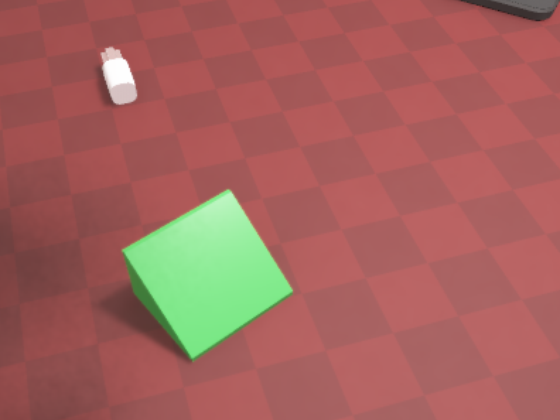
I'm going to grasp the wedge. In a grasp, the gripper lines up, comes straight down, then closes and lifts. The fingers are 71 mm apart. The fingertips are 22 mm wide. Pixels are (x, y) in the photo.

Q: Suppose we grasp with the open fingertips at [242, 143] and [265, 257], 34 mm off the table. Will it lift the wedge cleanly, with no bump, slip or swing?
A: No.
